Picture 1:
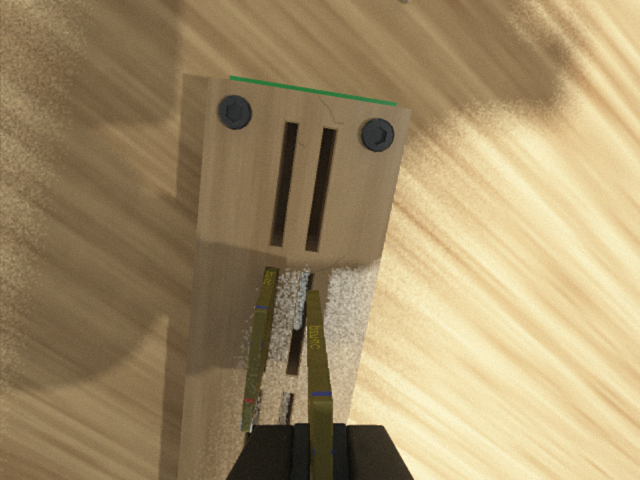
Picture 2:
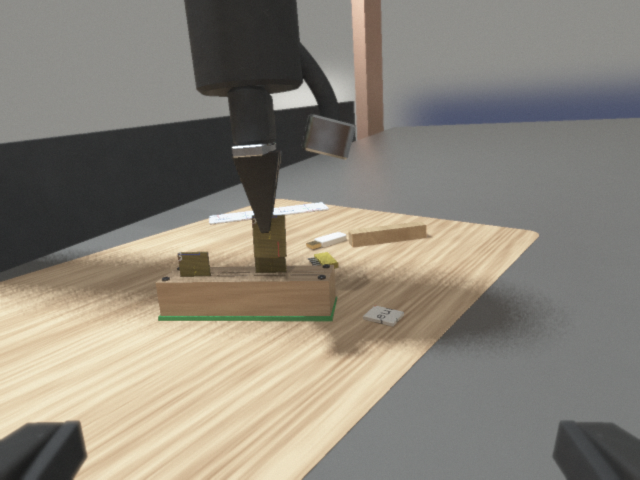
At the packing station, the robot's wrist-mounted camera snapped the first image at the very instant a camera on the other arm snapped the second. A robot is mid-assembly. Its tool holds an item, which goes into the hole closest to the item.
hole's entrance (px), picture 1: [299, 326]
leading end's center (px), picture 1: [312, 352]
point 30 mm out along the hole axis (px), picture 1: [290, 423]
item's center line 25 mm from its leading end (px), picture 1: [319, 452]
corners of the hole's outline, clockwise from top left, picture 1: [301, 272], [313, 274], [297, 376], [285, 375]
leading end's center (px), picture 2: [270, 257]
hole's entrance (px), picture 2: [268, 275]
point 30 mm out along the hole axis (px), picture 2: [265, 236]
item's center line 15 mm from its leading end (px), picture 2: [269, 237]
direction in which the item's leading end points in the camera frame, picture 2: [0.02, 0.96, 0.28]
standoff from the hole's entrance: 15.0 mm
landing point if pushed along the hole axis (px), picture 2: [272, 276]
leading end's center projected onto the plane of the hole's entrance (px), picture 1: [313, 314]
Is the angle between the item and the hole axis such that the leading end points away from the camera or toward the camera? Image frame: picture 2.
away
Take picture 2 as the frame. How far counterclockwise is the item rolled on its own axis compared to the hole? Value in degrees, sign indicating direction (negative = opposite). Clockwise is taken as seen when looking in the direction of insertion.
9
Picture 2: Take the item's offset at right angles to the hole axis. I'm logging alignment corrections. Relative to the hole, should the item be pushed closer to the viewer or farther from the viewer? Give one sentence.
It should be pushed farther from the viewer.
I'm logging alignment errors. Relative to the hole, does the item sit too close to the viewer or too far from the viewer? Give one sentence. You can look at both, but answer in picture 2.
It sits too close to the viewer.
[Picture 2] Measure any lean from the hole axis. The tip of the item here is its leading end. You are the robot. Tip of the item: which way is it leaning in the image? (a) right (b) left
b
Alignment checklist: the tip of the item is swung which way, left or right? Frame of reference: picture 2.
left
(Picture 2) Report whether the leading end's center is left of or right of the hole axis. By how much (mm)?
right, 2.3 mm
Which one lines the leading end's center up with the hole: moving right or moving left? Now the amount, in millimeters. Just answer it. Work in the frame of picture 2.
left, 2.3 mm
